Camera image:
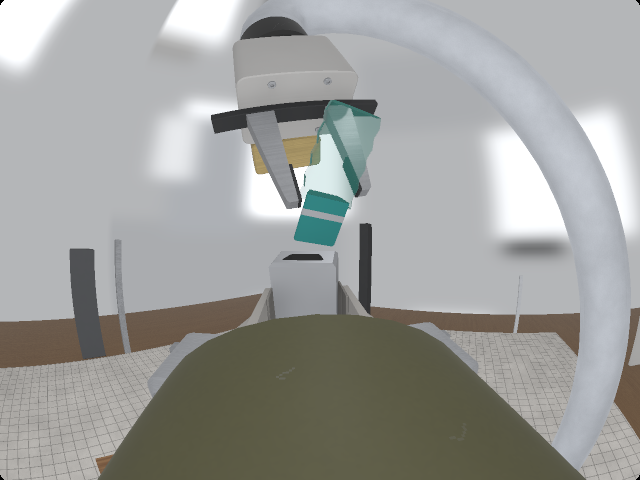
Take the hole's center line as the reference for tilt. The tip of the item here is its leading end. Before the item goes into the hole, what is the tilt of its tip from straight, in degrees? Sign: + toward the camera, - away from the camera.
-10°
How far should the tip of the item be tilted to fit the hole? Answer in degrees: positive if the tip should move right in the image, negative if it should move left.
+19°
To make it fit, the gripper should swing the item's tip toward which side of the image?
Right
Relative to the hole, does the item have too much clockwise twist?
No.
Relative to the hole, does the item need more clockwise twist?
Yes.
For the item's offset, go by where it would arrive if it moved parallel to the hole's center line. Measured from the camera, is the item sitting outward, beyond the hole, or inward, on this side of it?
Inward
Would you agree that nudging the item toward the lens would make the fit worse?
Yes
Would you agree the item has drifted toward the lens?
Yes
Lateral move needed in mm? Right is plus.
-5.2 mm
